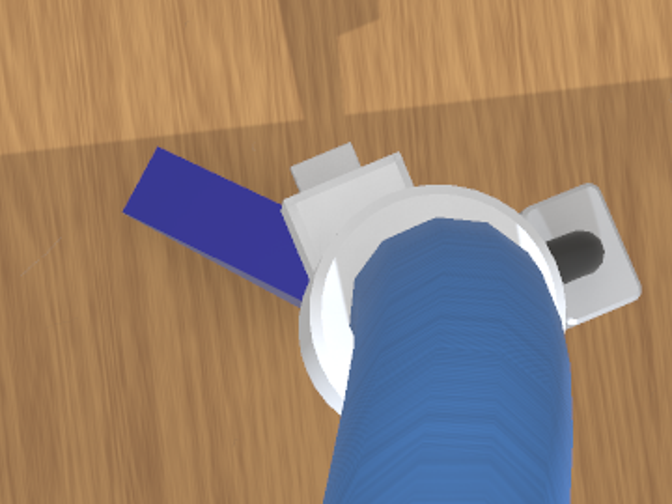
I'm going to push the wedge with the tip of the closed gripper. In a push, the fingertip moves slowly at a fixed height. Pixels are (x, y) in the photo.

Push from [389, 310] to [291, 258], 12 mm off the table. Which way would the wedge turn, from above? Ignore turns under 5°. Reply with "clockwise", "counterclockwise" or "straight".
straight
